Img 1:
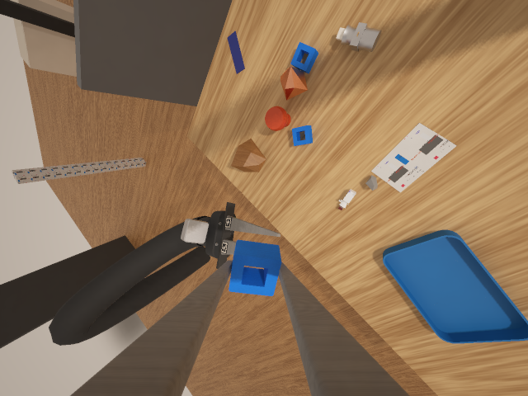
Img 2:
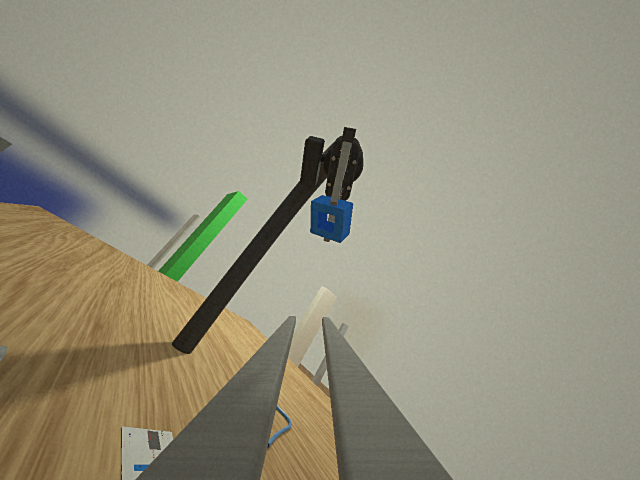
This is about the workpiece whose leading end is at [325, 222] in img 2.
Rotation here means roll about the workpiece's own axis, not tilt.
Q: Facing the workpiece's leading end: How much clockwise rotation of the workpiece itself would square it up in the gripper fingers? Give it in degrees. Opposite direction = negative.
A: 7

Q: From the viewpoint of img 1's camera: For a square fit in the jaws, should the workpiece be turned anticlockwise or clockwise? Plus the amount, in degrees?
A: Anticlockwise, 7 deg

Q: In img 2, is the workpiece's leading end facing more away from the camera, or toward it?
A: Toward

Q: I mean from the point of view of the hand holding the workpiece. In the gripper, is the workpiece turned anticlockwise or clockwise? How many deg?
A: Clockwise, 7 deg

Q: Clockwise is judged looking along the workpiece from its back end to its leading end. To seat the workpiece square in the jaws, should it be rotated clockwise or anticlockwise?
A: Anticlockwise
